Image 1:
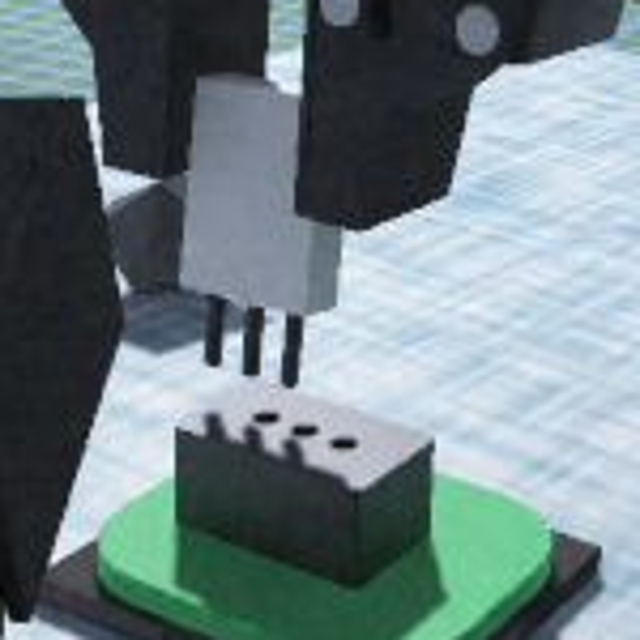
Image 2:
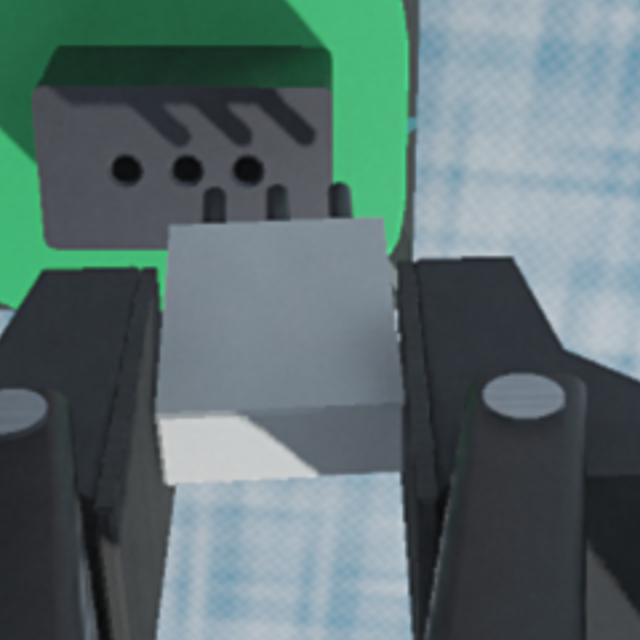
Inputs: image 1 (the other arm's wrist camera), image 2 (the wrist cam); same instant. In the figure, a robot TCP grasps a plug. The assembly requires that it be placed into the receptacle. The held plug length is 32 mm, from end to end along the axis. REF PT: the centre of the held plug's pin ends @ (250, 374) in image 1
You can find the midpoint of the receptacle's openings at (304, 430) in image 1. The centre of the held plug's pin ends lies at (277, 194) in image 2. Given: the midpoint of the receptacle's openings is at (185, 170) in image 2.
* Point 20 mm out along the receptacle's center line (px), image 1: (308, 257)
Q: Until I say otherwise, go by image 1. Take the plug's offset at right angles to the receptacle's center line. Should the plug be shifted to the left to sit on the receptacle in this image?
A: No
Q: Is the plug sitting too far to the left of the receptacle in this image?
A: Yes
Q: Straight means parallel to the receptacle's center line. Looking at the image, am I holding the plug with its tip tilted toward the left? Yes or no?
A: Yes
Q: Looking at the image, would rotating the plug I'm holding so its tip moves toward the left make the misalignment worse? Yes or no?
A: Yes
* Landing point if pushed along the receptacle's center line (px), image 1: (249, 409)
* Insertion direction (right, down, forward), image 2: [-0.03, -0.45, 0.89]
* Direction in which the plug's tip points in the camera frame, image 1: [-0.12, 0.98, 0.16]
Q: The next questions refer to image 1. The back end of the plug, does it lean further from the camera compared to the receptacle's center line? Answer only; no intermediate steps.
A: Yes
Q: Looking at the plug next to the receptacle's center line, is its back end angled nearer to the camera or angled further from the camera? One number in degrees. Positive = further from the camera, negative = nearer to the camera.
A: 9
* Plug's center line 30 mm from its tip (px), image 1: (275, 101)
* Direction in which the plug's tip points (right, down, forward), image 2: [-0.06, -0.60, 0.80]
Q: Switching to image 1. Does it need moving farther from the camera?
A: No.
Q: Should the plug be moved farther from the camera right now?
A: No
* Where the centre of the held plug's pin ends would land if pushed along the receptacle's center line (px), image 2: (278, 175)
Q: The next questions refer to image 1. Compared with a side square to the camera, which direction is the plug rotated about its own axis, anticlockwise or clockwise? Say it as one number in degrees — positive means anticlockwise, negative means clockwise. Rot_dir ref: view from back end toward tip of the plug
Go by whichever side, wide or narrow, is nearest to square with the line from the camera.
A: -34
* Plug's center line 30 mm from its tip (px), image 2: (282, 430)
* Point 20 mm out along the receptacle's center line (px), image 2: (165, 269)
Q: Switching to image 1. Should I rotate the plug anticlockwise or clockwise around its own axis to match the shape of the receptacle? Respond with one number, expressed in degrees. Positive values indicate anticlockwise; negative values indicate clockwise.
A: -2
